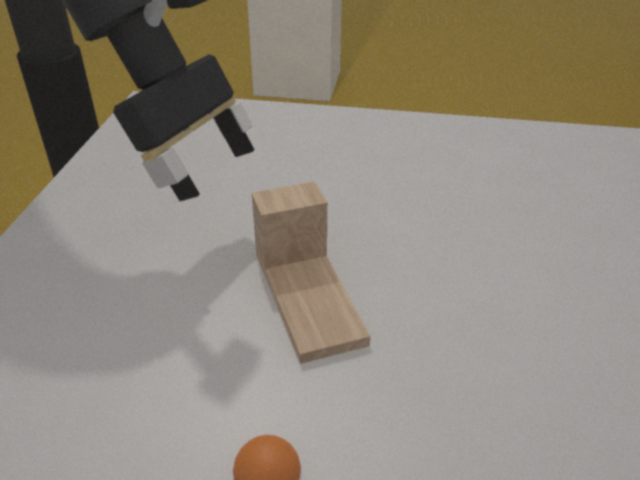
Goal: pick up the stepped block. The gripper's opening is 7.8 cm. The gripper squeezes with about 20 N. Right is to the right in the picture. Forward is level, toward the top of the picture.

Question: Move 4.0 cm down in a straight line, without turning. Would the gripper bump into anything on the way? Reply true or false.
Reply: false
